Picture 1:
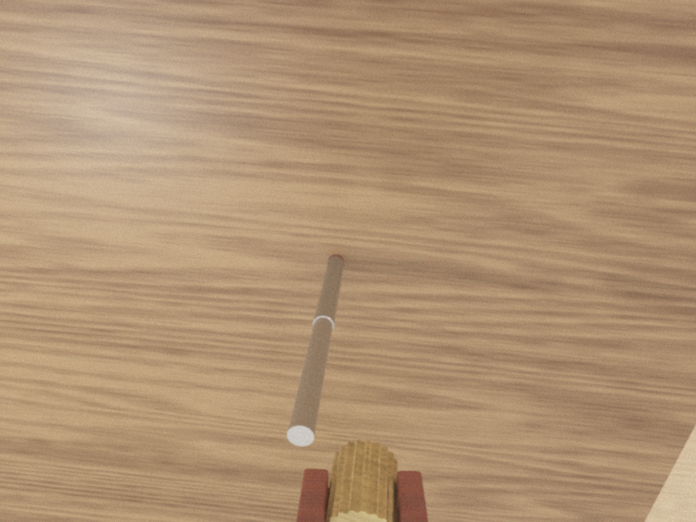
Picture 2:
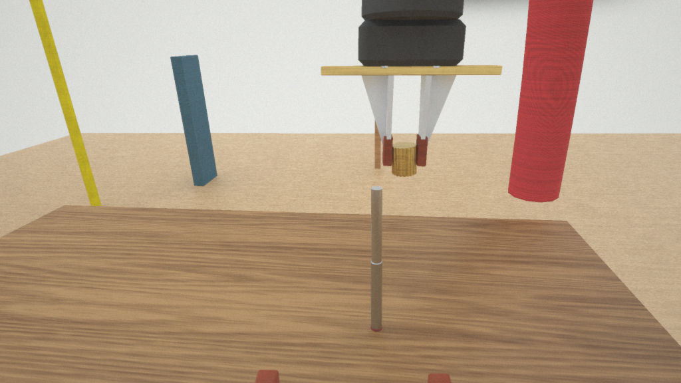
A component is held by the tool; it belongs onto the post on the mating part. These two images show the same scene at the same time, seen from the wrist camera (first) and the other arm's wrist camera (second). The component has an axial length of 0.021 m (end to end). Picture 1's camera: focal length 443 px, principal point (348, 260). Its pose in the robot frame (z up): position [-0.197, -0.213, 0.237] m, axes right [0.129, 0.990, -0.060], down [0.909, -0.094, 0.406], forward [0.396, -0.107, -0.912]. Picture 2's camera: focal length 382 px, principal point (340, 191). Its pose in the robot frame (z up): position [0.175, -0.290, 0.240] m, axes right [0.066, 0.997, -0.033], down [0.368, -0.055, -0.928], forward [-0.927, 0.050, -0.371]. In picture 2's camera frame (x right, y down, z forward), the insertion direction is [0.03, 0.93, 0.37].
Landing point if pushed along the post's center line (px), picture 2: (403, 186)
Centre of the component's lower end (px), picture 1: (365, 463)
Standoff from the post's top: 11 mm
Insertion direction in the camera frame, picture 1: [0.06, -0.41, 0.91]
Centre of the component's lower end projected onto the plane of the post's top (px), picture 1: (366, 433)
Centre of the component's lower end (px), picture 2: (404, 172)
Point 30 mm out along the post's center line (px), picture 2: (376, 149)
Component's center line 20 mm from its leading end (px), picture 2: (403, 147)
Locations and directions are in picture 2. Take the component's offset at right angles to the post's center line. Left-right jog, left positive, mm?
20 mm
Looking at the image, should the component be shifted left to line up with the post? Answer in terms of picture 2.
Yes
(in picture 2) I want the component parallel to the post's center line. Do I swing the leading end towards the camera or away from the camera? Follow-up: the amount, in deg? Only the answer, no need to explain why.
0°
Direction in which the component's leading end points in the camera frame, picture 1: [0.10, -0.41, 0.91]
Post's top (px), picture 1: (300, 436)
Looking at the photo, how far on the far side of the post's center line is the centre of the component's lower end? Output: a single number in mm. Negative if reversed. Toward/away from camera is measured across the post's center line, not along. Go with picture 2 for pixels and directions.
4
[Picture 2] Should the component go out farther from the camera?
No
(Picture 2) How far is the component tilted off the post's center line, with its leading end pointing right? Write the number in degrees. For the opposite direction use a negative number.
2
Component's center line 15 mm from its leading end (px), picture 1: (361, 512)
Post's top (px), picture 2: (376, 188)
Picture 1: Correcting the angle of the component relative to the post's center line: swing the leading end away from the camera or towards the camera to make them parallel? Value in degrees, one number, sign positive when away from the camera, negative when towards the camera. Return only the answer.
0
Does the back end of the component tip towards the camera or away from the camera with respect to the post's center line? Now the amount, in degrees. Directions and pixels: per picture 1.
0°
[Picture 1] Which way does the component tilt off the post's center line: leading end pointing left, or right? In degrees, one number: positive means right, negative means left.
2
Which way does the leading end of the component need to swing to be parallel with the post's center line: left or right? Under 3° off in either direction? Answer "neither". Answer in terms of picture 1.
neither
